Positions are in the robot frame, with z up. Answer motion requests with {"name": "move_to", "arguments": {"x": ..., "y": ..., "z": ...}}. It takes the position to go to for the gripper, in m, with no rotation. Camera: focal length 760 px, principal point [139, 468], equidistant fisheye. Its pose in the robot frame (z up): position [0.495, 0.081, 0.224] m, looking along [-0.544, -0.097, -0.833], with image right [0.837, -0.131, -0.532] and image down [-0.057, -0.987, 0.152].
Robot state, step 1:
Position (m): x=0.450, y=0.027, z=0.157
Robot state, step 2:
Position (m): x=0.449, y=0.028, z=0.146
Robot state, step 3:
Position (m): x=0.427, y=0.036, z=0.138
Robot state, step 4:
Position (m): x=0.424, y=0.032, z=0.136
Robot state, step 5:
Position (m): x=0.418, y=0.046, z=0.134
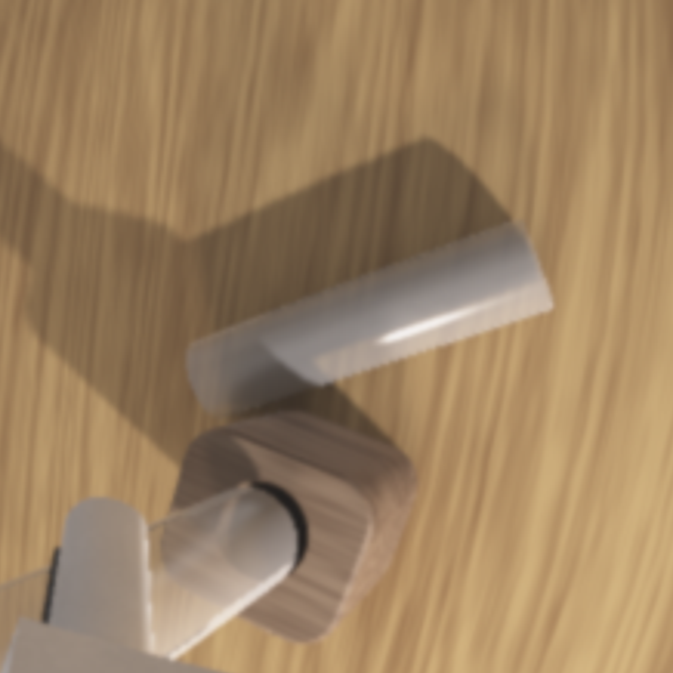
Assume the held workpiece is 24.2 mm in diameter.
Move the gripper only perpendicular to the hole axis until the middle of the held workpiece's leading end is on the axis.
{"name": "move_to", "arguments": {"x": 0.418, "y": 0.046, "z": 0.134}}
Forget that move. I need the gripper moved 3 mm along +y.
{"name": "move_to", "arguments": {"x": 0.418, "y": 0.049, "z": 0.134}}
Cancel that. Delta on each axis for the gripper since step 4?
x=-0.006, y=0.014, z=-0.002
